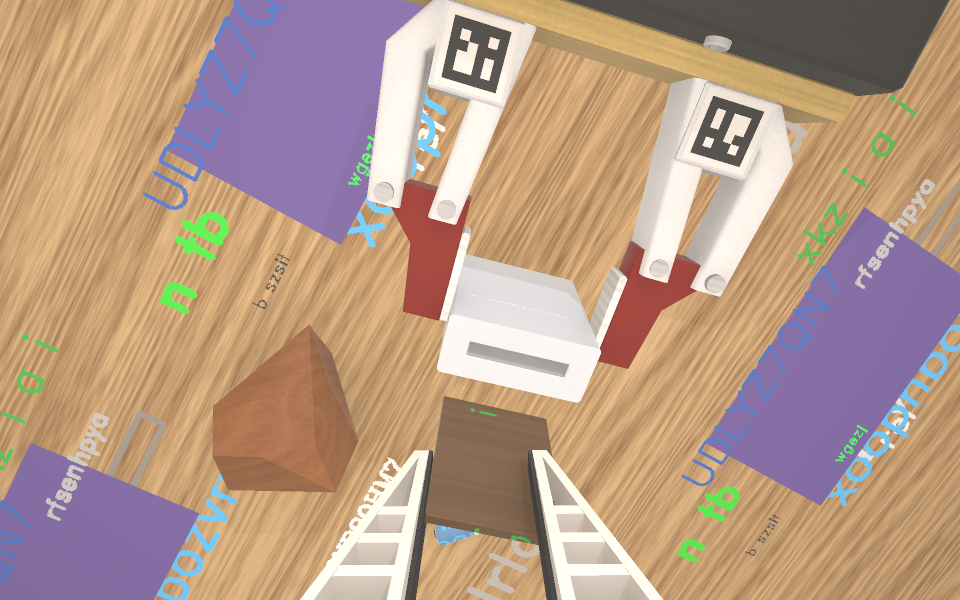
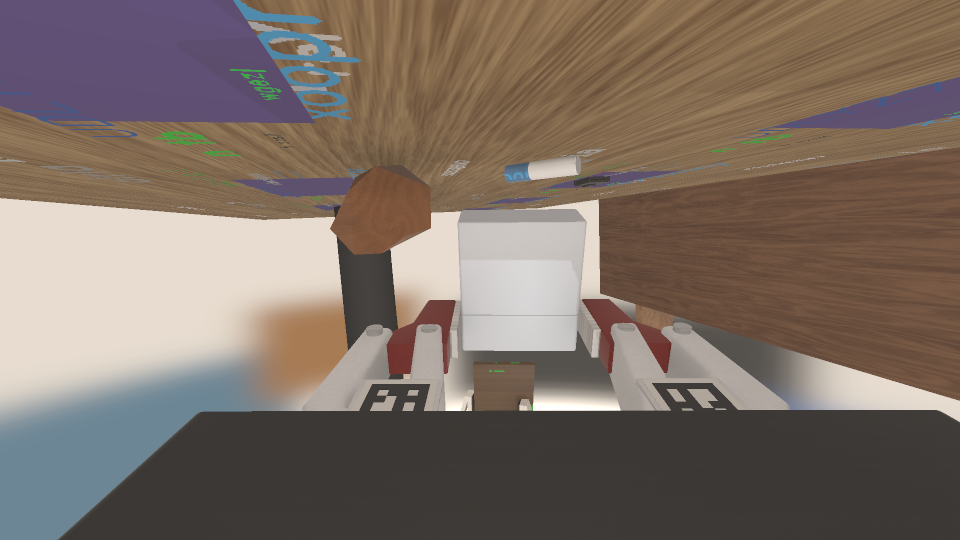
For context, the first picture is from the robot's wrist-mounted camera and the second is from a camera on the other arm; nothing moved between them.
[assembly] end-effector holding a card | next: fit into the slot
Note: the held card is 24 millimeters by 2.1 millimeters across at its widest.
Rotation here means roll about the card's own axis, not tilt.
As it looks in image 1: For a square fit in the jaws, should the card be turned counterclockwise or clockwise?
Counterclockwise
